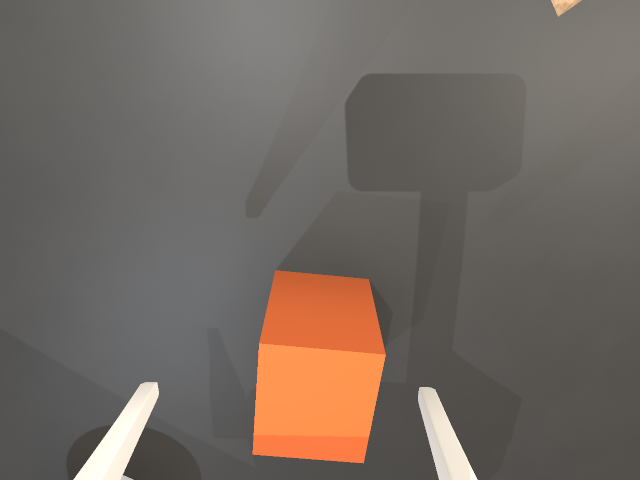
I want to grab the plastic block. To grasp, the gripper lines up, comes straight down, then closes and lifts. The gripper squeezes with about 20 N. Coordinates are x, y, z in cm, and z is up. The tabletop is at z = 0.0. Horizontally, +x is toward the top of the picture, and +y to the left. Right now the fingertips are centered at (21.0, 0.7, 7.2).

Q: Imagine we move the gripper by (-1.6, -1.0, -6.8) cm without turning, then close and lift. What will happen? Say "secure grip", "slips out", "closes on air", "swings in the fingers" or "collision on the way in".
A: secure grip
